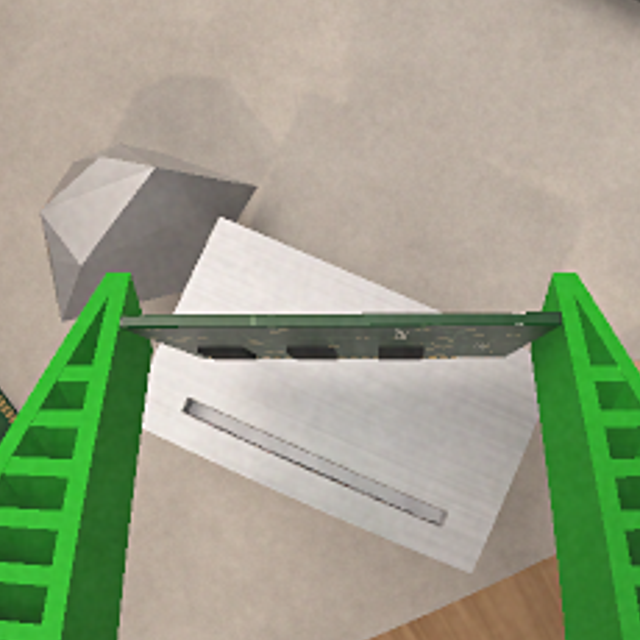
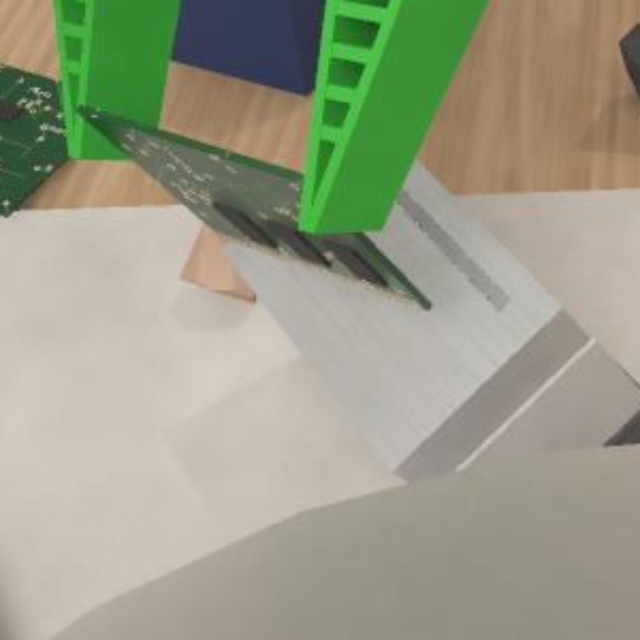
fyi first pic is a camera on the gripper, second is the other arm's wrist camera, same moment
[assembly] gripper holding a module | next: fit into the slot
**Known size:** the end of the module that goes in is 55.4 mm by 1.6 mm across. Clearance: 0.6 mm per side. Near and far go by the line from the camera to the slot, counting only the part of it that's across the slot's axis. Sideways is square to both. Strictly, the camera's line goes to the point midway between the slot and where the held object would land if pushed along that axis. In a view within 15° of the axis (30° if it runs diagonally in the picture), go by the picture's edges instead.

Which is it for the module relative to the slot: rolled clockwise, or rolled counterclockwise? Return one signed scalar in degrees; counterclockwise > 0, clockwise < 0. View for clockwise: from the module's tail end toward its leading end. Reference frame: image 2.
23.8

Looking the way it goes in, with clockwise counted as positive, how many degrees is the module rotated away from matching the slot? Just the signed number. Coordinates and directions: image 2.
-23.8

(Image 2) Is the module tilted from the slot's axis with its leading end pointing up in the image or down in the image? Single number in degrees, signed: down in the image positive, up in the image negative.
1.9

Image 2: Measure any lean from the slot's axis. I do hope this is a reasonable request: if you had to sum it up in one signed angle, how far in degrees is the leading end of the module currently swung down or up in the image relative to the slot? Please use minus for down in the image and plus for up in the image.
-1.9°

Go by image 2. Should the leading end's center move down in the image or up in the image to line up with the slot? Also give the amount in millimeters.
Up, 21.7 mm

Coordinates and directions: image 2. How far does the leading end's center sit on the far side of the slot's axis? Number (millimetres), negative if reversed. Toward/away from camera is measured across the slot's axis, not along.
0.3

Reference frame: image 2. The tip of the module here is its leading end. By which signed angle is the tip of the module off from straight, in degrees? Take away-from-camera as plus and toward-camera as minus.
+2.6°

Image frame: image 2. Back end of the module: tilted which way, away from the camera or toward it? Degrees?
Toward the camera, 2.6°
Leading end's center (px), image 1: (353, 354)
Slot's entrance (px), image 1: (313, 463)
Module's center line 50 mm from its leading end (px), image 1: (337, 321)
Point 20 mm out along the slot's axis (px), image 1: (310, 467)
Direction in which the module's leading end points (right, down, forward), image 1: [0.05, 0.14, 0.99]
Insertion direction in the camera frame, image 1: [0.00, 0.16, 0.99]
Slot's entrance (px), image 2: (429, 226)
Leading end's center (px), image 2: (322, 270)
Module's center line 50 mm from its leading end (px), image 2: (187, 144)
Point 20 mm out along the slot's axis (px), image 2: (384, 180)
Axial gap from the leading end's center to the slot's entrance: 14.8 mm
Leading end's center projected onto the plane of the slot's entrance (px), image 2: (358, 300)
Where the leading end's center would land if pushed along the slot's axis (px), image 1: (352, 361)

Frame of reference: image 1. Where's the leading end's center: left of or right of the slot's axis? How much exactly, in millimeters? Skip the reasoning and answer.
Right, 7.6 mm

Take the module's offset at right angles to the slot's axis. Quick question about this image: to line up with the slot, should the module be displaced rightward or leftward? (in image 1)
It should be displaced leftward.
